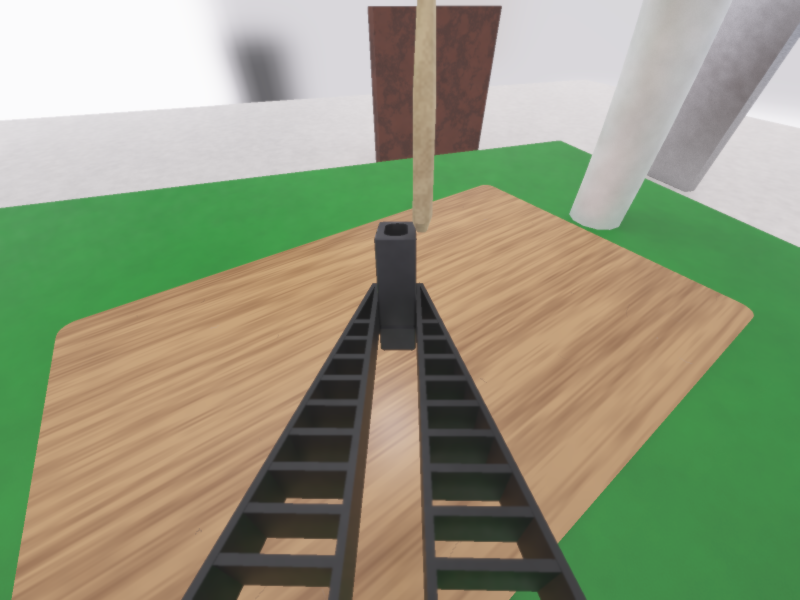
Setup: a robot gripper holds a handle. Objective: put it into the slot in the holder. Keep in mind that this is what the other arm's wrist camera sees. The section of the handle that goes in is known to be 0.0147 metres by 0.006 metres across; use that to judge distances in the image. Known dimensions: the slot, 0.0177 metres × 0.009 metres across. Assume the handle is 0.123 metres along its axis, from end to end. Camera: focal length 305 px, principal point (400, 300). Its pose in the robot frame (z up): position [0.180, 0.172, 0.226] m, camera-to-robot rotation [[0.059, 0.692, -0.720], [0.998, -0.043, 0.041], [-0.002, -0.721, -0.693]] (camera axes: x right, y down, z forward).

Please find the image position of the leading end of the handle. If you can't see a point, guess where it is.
(422, 229)

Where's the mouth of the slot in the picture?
(396, 229)

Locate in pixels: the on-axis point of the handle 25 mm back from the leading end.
(423, 156)

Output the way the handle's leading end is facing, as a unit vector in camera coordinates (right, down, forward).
[0.02, 0.88, 0.48]

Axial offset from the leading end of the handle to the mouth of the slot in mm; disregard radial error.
0.2 mm

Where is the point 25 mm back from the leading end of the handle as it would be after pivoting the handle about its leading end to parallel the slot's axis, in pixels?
(423, 156)

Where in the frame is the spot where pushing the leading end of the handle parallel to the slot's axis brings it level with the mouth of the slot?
(422, 229)

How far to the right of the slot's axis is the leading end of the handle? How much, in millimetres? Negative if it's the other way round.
9.9

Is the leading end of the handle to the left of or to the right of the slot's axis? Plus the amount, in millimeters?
Right, 9.9 mm

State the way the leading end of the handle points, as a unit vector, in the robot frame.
[0.26, 0.00, -0.97]

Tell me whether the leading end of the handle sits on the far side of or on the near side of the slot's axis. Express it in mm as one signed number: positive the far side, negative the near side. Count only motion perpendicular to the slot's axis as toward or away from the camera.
-1.0

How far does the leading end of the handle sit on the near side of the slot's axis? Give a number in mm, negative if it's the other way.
1.0

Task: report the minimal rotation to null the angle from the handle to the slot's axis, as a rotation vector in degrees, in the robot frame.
[0, 0, 0]

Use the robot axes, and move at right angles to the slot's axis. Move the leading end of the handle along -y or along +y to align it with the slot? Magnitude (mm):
-y, 9.8 mm

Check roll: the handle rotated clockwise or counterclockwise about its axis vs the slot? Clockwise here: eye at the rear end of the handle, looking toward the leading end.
Clockwise
